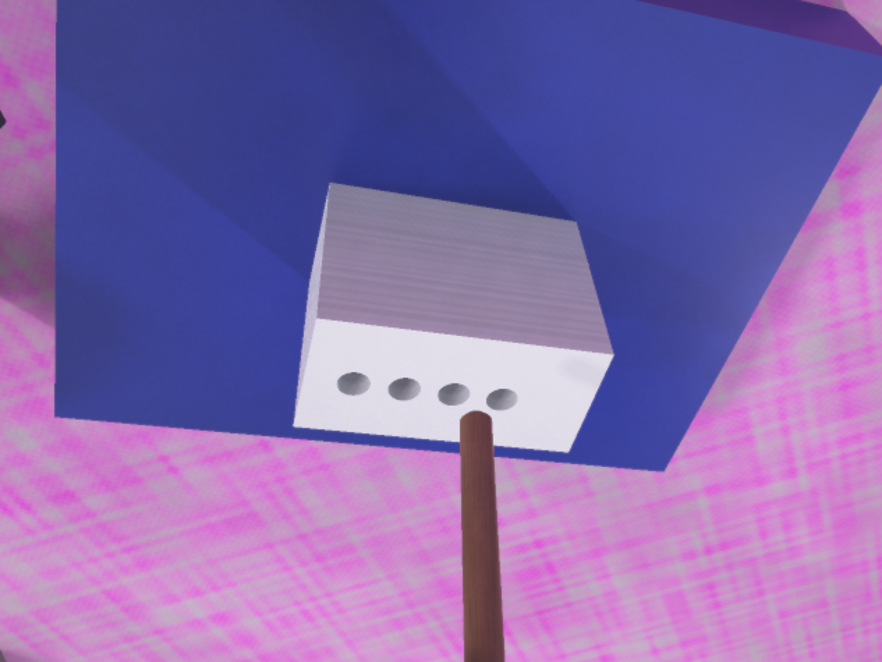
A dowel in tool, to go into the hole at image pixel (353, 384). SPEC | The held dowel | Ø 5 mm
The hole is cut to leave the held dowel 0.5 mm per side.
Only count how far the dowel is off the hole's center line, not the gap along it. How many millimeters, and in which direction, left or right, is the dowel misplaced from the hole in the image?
20 mm, right

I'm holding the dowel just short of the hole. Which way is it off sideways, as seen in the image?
Right.

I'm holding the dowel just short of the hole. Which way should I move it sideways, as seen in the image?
Left.

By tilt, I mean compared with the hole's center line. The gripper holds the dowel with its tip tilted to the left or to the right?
The tip is tilted to the right.

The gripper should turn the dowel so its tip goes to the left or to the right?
So the tip goes to the left.

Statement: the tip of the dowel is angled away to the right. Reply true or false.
true

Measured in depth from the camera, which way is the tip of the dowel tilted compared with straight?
Toward the camera

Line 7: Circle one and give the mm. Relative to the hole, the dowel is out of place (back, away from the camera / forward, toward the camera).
Forward, toward the camera, 13 mm

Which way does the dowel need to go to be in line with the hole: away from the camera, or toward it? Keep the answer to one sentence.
It needs to go away from the camera.
